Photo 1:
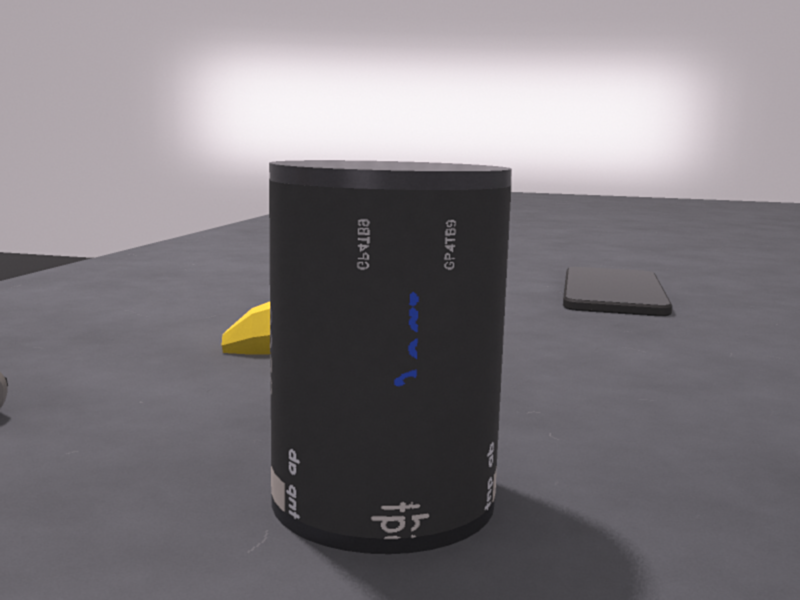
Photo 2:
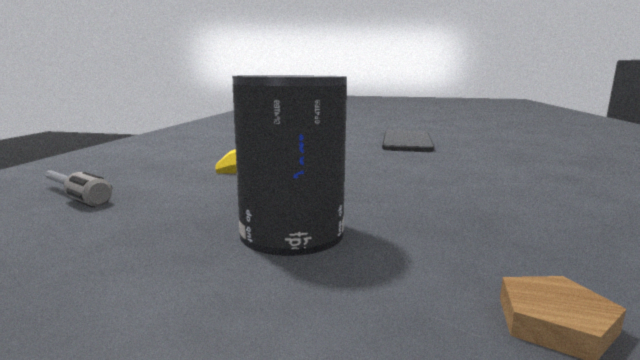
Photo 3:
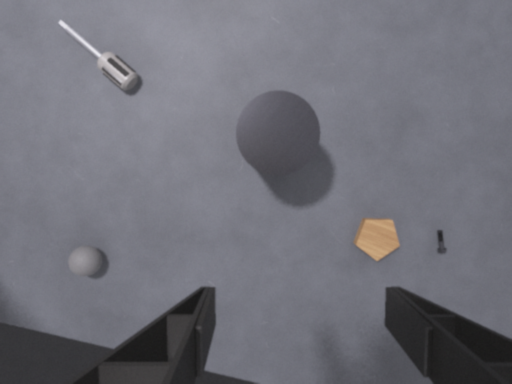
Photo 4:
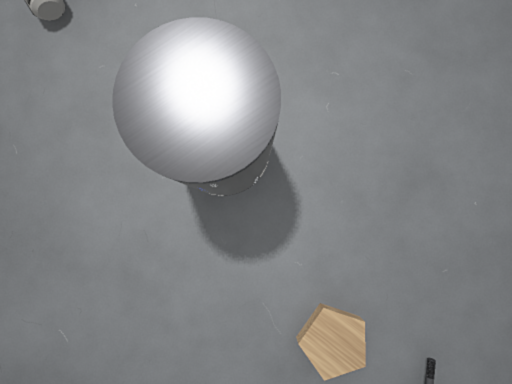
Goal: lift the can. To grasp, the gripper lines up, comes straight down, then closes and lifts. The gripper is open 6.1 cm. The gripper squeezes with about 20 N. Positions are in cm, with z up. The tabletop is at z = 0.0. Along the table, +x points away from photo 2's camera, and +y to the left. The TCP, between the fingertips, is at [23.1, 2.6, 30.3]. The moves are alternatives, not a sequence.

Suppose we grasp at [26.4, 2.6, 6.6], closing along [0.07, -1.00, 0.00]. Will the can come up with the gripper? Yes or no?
No

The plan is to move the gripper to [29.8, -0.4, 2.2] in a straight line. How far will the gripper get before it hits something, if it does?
About 20.1 cm

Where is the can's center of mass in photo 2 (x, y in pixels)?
[291, 158]

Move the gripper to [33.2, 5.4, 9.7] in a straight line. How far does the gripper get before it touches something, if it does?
About 21.7 cm
